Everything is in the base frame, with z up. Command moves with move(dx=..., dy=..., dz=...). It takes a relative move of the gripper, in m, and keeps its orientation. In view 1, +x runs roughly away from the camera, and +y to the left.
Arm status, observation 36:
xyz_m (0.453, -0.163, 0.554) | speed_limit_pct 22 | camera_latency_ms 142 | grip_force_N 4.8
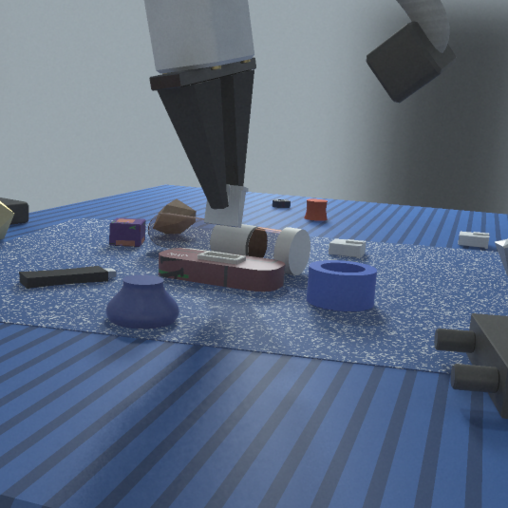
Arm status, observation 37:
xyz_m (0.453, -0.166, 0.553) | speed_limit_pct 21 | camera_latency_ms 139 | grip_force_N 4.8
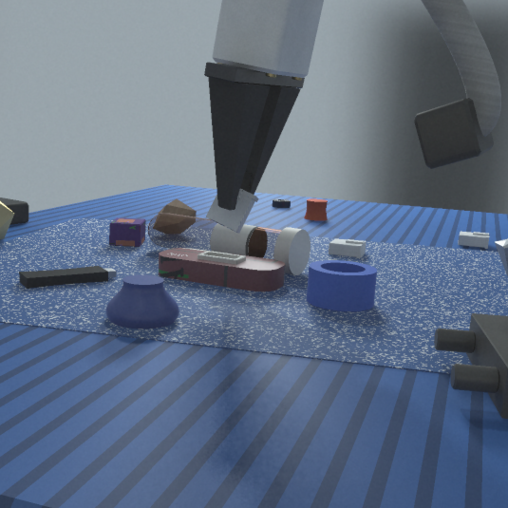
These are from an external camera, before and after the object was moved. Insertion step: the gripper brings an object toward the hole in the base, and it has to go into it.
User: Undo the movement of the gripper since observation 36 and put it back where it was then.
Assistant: move(dx=0.000, dy=0.003, dz=0.001)
